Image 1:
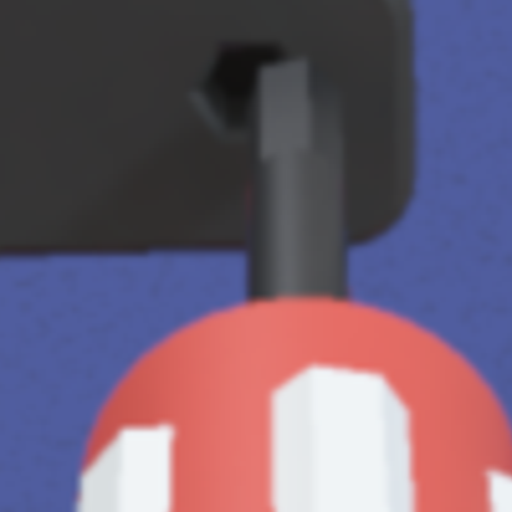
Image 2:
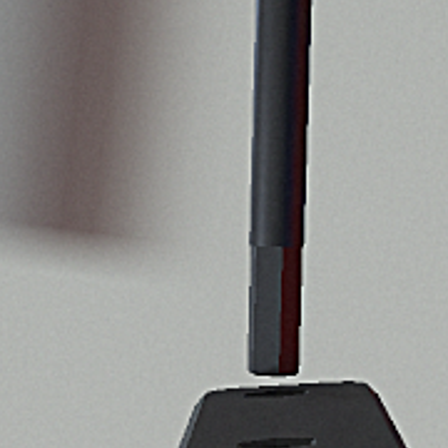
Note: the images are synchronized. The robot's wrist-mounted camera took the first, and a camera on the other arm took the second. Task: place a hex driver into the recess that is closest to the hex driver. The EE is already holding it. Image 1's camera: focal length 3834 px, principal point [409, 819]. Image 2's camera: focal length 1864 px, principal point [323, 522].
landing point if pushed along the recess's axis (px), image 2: [274, 391]
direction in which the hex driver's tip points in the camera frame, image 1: [-0.03, -0.57, 0.82]
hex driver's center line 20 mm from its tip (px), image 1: [298, 300]
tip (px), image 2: [272, 374]
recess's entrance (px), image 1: [249, 92]
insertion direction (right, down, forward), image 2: [0.06, 0.98, 0.17]
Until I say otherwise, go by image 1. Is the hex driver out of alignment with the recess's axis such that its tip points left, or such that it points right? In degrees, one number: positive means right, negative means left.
0
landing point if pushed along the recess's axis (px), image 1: [293, 88]
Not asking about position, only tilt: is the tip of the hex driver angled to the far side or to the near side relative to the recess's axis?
near side
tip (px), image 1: [293, 97]
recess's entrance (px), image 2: [275, 393]
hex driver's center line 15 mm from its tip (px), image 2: [278, 180]
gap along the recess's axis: 1.3 mm
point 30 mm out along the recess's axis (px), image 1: [251, 344]
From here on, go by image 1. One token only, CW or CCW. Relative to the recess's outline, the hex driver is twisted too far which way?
CCW
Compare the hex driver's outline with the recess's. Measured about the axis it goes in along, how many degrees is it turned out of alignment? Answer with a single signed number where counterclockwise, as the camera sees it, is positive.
+12 degrees
